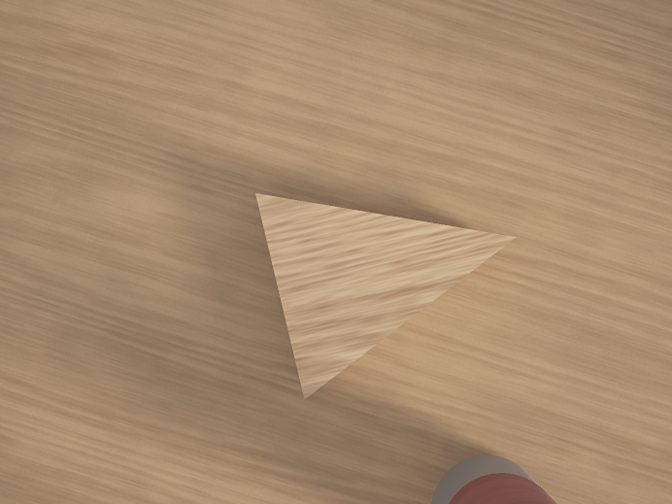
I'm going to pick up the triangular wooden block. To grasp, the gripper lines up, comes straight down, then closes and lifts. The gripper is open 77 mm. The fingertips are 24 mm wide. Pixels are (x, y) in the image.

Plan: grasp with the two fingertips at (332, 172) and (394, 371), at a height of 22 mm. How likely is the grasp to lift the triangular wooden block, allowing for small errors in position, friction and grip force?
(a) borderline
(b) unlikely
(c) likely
a
